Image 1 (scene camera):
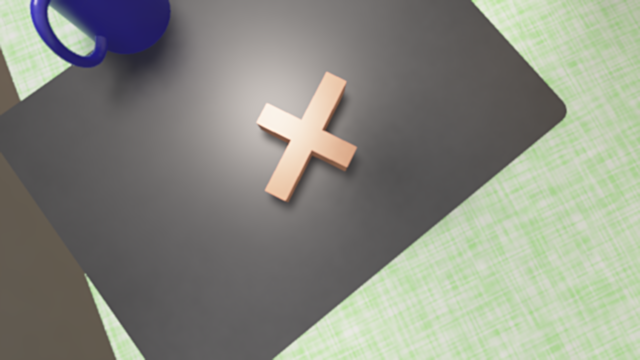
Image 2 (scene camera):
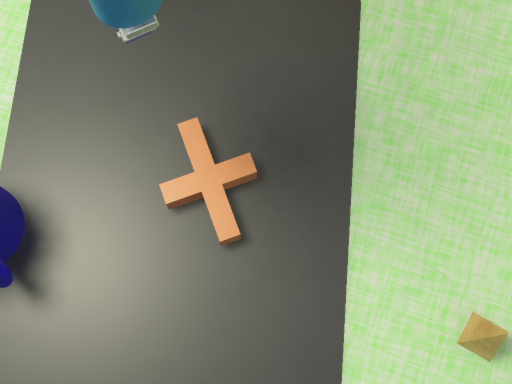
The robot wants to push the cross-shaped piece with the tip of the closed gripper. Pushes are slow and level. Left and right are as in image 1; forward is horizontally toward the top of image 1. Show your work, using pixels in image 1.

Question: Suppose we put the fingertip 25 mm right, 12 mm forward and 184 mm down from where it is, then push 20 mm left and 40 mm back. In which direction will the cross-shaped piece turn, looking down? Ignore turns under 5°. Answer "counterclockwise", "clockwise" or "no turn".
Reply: Center of mass: (307, 138)
Path: (350, 51) to (328, 94)
The line of the push goes through the center of mass.
That leaves almost no lever to turn it.
Answer: no turn
